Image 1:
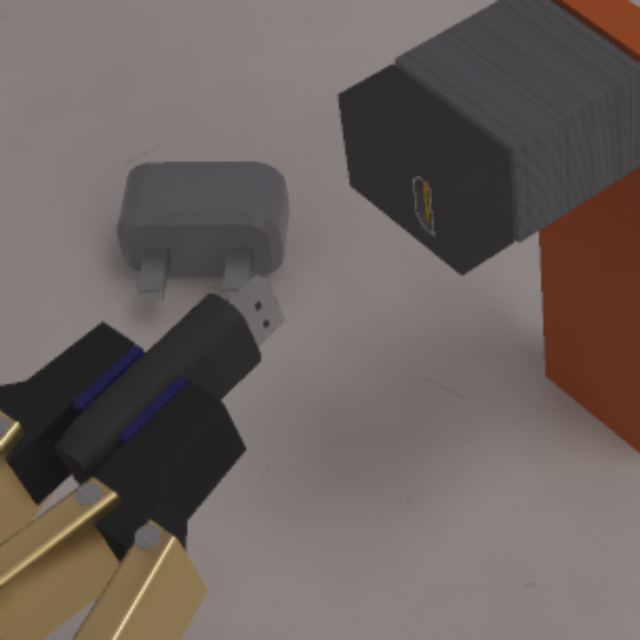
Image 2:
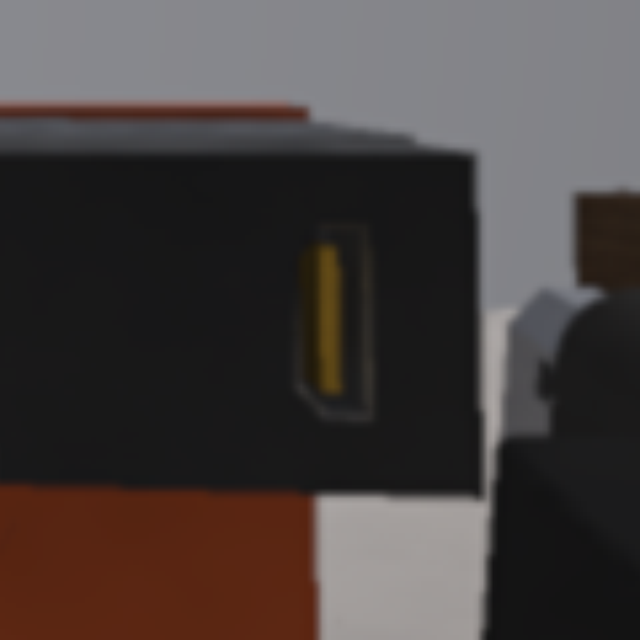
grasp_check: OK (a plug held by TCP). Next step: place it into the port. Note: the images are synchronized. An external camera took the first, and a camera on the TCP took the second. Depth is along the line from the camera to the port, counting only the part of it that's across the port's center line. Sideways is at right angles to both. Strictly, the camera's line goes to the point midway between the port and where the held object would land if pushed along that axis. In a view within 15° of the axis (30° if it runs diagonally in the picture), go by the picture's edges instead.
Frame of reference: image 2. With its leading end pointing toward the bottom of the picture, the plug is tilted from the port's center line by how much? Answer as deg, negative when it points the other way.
-5
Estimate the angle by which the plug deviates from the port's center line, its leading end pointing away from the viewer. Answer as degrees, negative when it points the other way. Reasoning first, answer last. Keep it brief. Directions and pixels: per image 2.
If it were straight, the plug would be seen about 23° from end-on
It's seen about 34° from end-on
Its rear end leans 34 - 23 = 11° away from the viewer, so its leading end points toward the viewer
=> -11
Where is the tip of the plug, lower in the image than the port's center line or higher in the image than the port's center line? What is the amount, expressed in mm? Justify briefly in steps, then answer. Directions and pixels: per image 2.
Leading end at x=539, y=406, port at x=332, y=321
Gap along the axis ≈ 38.9 mm
Pushed straight in, it lands at x=336, y=305
Its miss has a component of 15.8 px toward the top of the picture
Scale that way ≈ 12.82 px/mm
Offset = 15.8 / 12.82 = 1.2 mm
=> 1.2 mm higher
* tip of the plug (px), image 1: x=269, y=294
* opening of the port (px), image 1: x=423, y=203
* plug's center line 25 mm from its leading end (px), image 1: x=177, y=382
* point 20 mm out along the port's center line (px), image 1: x=345, y=251
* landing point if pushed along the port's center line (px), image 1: x=424, y=200
